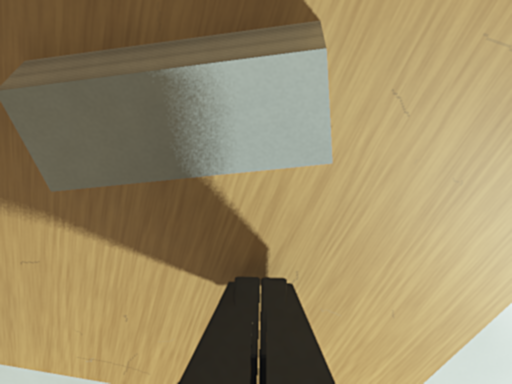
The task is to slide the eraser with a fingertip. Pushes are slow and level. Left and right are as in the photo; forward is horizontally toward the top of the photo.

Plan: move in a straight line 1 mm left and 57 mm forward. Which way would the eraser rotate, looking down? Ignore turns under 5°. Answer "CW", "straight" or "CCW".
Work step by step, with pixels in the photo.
The push goes from [260, 296] to [257, 109].
In the photo, it goes mostly up.
The center of mass is at [177, 111].
The push's line passes right of the center of mass.
Pushing up, right of the center of mass, turns it counterclockwise.
Answer: CCW

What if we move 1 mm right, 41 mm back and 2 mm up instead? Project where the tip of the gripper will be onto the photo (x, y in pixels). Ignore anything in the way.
[263, 380]

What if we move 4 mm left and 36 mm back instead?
[247, 365]
